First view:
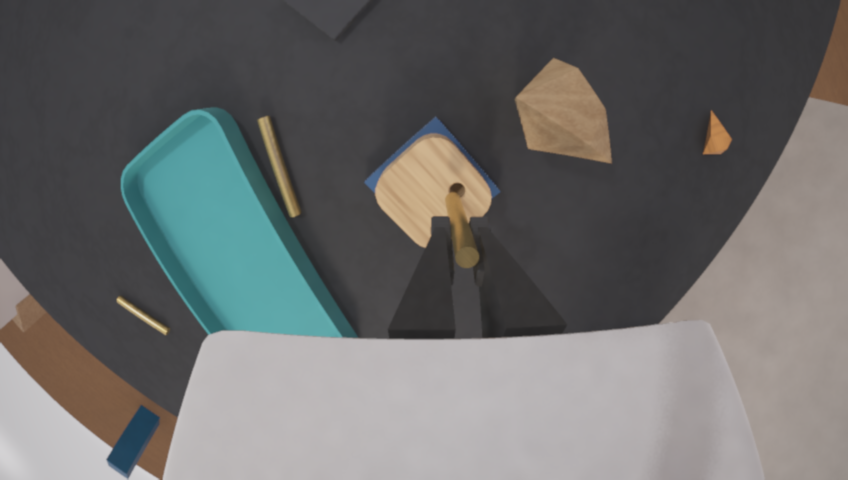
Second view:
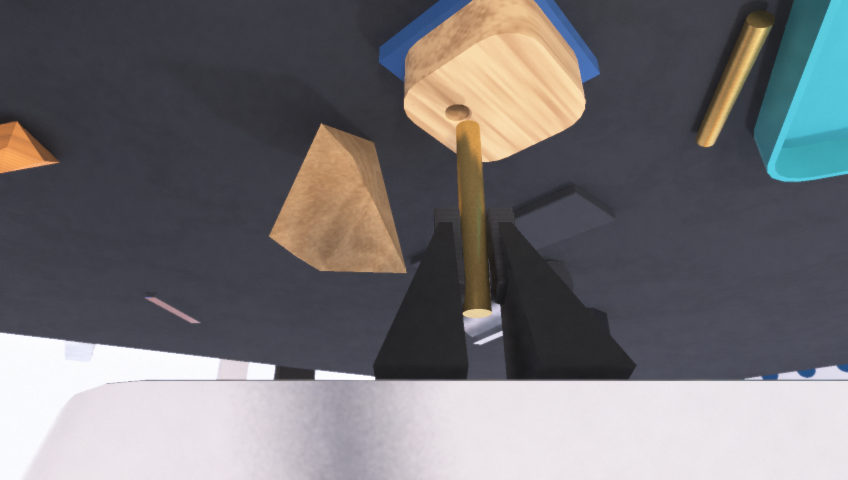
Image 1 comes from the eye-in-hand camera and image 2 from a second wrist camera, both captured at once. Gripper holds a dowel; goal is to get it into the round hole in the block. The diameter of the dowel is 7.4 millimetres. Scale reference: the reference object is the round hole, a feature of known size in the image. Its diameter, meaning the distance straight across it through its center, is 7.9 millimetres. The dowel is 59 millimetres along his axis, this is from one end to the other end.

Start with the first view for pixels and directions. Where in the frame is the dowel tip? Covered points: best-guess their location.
x=452, y=199
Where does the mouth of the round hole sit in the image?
x=457, y=190
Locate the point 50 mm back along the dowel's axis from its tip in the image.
x=464, y=245
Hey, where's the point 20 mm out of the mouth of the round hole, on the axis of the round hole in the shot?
x=461, y=203
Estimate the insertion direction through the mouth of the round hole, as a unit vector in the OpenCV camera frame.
[0.00, -0.41, 0.91]
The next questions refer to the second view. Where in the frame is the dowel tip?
x=467, y=128
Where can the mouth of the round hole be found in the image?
x=457, y=114
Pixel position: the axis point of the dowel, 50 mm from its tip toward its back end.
x=475, y=280
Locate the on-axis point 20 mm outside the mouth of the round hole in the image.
x=459, y=166
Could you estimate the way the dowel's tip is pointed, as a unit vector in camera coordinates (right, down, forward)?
[0.00, -0.90, 0.44]
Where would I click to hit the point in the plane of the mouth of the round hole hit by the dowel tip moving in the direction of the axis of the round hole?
x=466, y=109
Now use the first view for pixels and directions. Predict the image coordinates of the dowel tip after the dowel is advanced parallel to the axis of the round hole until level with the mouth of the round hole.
x=451, y=195
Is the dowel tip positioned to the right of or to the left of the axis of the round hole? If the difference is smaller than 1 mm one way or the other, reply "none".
Left
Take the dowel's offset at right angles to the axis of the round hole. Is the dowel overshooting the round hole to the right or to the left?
left
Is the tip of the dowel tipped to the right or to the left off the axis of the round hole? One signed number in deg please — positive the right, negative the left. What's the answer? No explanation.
0
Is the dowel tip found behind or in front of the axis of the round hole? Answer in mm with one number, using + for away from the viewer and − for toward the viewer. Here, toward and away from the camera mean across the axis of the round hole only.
1.4
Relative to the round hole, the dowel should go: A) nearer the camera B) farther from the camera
A
